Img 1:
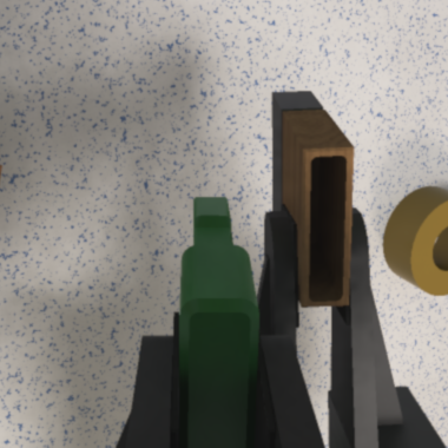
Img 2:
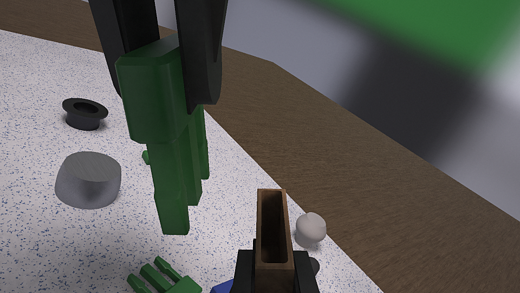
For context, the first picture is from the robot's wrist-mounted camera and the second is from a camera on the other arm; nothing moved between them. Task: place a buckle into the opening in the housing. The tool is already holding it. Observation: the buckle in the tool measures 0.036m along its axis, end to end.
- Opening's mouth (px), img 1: x=327, y=231
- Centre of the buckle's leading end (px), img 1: x=209, y=266
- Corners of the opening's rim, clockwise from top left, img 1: x=310, y=156, x=347, y=155, x=342, y=300, x=308, y=302
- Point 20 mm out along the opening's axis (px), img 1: x=357, y=295
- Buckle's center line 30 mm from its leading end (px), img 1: x=215, y=392
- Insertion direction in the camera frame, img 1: [-0.03, -0.30, 0.95]
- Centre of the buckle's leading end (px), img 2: x=189, y=200
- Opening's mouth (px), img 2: x=272, y=221
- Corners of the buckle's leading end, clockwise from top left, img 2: x=190, y=173, x=210, y=174, x=187, y=235, x=162, y=234
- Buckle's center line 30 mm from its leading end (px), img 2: x=172, y=72
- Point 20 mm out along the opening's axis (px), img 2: x=276, y=150
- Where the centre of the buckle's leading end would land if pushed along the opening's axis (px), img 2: x=191, y=223
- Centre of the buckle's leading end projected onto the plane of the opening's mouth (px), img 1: x=207, y=245
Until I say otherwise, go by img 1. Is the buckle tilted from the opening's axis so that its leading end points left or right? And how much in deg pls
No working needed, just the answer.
Right, 1.1°
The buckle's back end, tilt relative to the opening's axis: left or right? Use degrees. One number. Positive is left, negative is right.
+1.1
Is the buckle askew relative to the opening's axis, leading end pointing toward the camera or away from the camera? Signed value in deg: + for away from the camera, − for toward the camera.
+0.9
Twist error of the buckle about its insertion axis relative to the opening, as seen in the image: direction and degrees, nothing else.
clockwise 2.7°
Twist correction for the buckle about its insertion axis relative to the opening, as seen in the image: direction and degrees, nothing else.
counterclockwise 2.7°
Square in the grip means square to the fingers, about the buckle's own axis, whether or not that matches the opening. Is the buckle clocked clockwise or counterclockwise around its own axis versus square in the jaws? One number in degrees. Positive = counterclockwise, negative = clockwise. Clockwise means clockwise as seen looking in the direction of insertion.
0.0
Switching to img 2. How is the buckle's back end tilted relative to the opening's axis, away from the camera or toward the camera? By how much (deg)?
Away, 0.7°
